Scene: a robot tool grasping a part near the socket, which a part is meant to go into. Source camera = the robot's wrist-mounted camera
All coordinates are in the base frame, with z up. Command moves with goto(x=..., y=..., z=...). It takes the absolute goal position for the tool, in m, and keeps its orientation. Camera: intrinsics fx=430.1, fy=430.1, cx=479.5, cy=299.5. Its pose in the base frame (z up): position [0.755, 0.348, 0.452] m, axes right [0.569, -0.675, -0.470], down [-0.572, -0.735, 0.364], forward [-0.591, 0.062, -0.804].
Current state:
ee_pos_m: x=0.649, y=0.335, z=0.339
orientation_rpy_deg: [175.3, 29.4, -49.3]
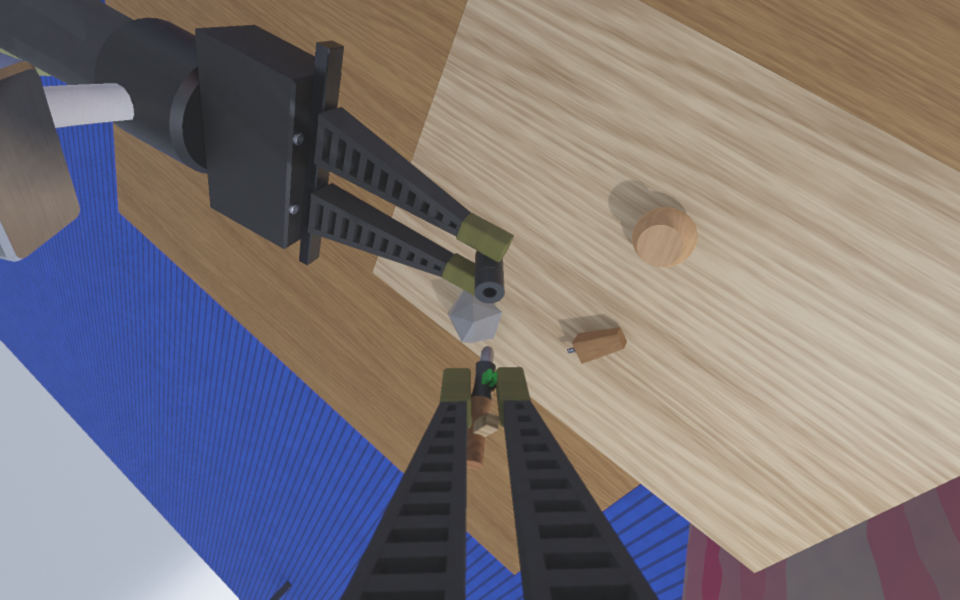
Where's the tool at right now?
x=0.649, y=0.335, z=0.339

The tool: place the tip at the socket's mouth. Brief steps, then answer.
Now at x=0.649, y=0.335, z=0.339
Move by x=0.006, y=0.016, z=-0.018
x: 0.649 + 0.006 = 0.655
y: 0.335 + 0.016 = 0.351
z: 0.339 - 0.018 = 0.321
So: goto(x=0.655, y=0.351, z=0.321)

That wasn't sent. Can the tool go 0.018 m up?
goto(x=0.649, y=0.335, z=0.357)
